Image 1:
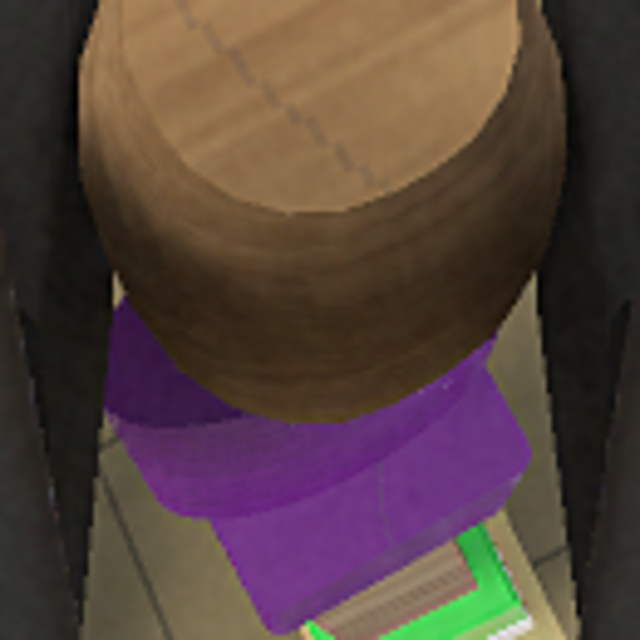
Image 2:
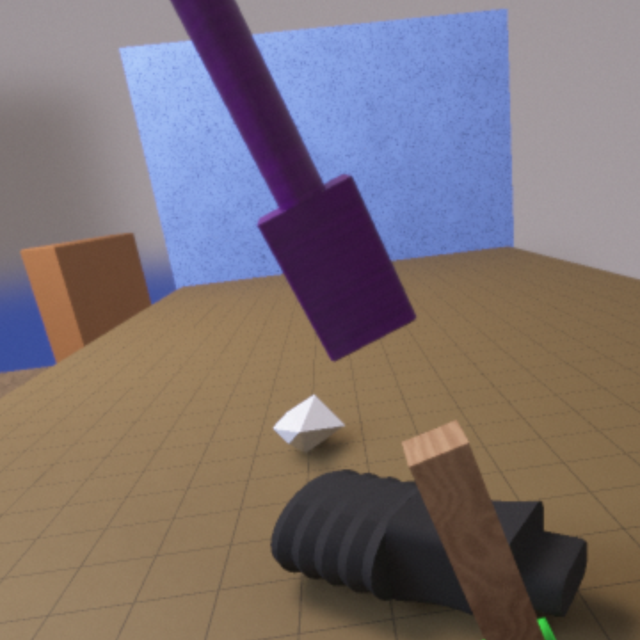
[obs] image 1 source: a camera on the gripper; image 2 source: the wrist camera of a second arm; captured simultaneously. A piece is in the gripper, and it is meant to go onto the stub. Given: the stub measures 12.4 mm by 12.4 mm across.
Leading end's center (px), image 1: (326, 449)
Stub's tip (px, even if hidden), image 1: (318, 470)
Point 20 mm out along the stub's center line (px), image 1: (287, 432)
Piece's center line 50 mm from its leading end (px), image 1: (325, 329)
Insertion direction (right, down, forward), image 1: [0.11, 0.36, 0.93]
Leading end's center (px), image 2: (368, 329)
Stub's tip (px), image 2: (433, 442)
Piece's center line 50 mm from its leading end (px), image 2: (217, 30)
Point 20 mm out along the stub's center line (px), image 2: (396, 352)
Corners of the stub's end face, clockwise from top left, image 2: (401, 442), (456, 419), (468, 442), (408, 466)
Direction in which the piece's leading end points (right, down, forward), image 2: [0.42, 0.80, 0.43]
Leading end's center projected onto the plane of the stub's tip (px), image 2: (420, 452)
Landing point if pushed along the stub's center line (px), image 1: (363, 499)
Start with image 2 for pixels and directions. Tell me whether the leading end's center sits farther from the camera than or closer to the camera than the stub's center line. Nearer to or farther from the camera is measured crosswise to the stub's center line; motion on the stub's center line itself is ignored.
Closer
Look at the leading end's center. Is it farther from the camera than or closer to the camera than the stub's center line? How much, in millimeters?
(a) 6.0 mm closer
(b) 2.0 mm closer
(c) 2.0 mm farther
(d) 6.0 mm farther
b
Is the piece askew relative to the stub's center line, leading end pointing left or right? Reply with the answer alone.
Right
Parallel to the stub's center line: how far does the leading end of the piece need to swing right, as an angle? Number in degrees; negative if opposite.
-3
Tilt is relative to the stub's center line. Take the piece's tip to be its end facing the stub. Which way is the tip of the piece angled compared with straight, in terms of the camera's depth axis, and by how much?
Away from the camera, 4°
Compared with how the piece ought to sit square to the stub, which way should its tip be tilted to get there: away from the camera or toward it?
Toward it
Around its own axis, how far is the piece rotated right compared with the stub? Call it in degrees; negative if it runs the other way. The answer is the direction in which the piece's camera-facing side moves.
4
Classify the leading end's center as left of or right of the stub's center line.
Left
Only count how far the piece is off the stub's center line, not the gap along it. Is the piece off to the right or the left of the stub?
It's off to the left.
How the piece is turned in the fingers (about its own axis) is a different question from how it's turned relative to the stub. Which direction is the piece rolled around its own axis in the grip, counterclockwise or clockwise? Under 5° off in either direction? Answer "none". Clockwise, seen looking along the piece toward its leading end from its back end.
Counterclockwise
